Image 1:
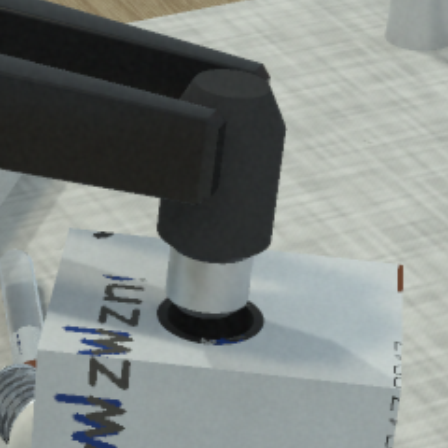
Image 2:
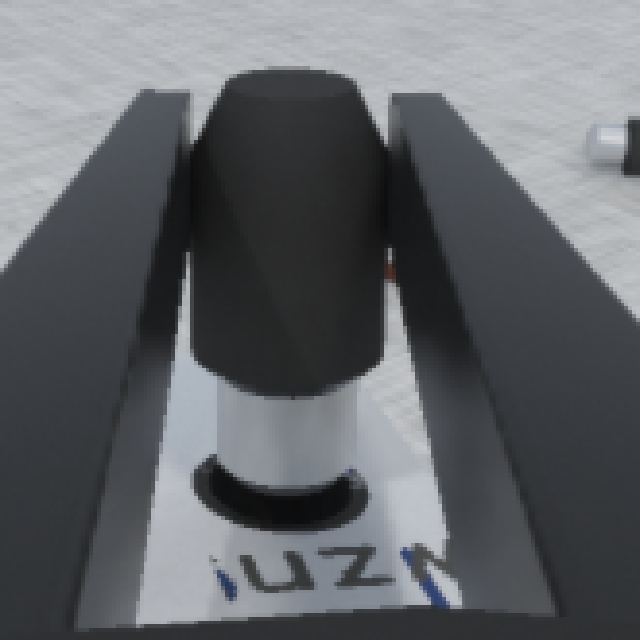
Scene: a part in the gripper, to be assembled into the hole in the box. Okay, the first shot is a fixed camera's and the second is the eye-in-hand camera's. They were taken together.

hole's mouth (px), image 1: (210, 316)
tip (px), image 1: (205, 305)
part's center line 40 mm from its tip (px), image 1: (231, 95)
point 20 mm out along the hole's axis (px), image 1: (220, 217)
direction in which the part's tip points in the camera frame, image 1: [-0.14, 0.90, 0.41]
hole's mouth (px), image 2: (280, 486)
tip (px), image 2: (286, 472)
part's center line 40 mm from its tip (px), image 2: (290, 104)
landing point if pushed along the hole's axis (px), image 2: (284, 491)
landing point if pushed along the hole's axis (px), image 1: (204, 316)
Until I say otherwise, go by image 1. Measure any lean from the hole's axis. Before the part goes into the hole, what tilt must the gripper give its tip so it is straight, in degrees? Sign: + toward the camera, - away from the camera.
-4°
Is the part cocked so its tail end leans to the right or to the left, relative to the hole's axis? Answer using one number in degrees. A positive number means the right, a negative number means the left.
1
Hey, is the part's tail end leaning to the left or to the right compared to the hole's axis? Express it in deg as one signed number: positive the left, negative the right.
-1
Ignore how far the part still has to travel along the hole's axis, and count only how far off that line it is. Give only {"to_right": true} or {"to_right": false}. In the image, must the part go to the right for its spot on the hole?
{"to_right": true}
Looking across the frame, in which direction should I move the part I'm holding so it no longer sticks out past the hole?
To the right.
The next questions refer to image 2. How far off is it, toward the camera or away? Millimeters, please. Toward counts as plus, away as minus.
+1 mm
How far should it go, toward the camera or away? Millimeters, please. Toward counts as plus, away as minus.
-1 mm
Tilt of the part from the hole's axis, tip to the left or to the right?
right
